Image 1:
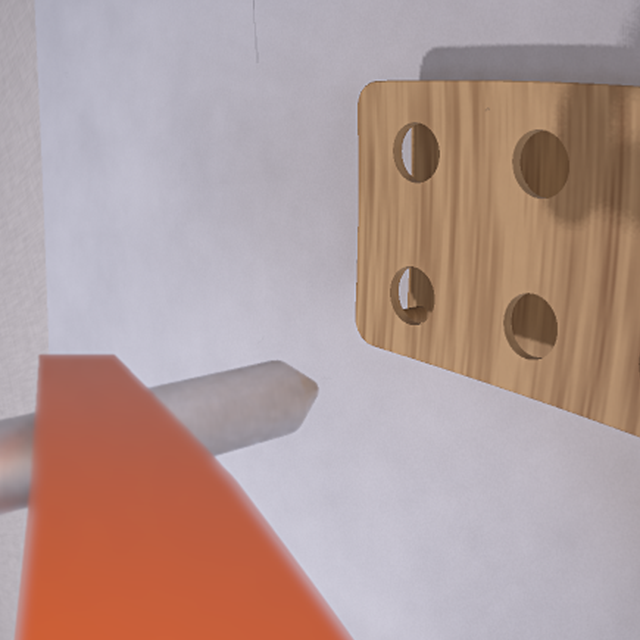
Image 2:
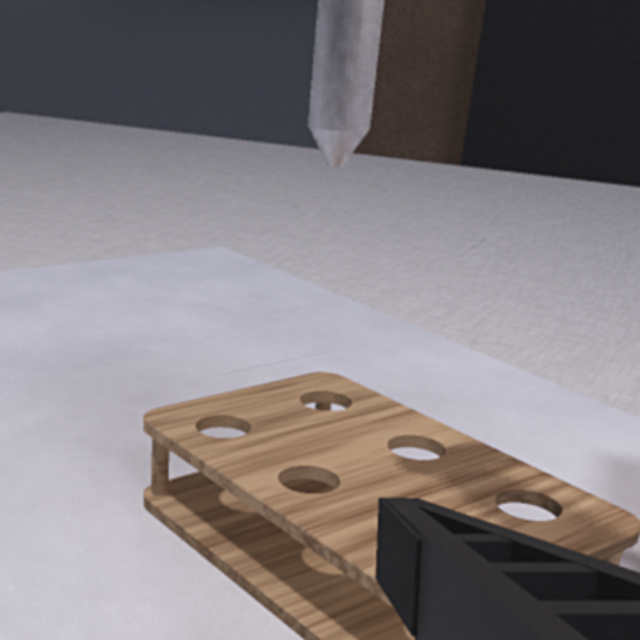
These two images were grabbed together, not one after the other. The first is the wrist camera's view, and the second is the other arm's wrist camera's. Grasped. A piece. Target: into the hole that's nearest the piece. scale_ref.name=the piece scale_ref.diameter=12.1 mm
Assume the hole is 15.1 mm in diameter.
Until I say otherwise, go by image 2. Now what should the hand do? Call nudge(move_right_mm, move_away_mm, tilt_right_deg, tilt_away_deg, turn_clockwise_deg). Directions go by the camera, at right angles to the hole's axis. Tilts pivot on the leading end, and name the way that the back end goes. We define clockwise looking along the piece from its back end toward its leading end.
nudge(0.8, 0.6, 0, 0, 0)
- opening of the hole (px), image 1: [530, 326]
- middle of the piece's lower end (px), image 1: [312, 389]
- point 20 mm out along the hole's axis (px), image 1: [483, 339]
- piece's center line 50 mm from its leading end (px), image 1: [41, 457]
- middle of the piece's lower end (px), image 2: [335, 165]
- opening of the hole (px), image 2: [309, 479]
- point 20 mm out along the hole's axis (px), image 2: [316, 402]
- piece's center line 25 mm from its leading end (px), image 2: [348, 26]
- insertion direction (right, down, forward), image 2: [-0.03, 0.87, 0.49]
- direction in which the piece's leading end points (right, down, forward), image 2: [-0.03, 0.87, 0.49]
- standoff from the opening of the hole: 71.7 mm
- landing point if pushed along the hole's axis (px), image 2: [305, 480]
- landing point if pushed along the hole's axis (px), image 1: [529, 330]
